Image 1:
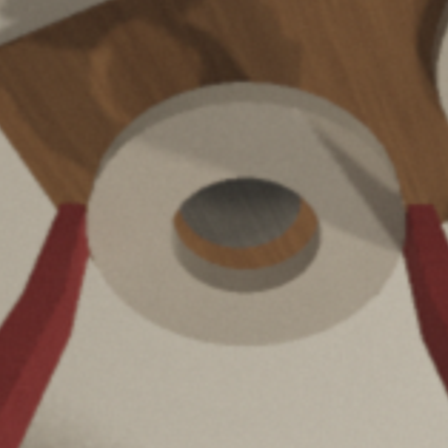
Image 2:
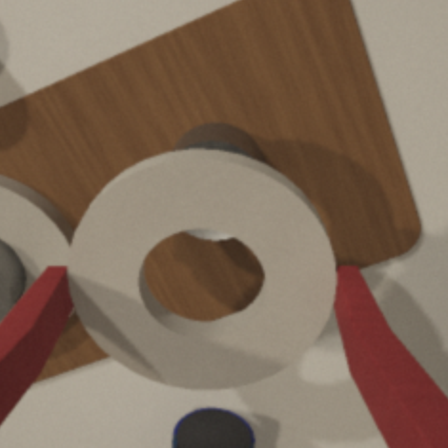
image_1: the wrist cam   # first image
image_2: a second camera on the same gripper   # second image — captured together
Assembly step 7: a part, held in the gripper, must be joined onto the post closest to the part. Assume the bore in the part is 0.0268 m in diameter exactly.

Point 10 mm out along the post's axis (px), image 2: [210, 208]
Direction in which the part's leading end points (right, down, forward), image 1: [0.03, -0.62, 0.79]
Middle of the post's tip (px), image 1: [239, 201]
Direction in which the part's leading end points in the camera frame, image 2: [0.00, -0.43, 0.90]
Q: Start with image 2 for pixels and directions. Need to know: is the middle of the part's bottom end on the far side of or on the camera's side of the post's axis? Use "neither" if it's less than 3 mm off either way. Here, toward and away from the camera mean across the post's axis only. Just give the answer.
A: Far side
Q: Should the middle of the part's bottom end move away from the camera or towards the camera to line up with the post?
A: Towards
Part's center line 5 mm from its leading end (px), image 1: [245, 232]
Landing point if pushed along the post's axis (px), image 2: [210, 233]
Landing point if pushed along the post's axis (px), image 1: [245, 157]
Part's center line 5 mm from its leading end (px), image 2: [203, 282]
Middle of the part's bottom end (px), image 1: [245, 215]
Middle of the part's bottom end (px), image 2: [204, 271]
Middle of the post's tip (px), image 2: [213, 192]
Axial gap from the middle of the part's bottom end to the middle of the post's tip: 18.8 mm
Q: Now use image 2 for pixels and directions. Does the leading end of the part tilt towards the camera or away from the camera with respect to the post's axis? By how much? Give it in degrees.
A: 0°
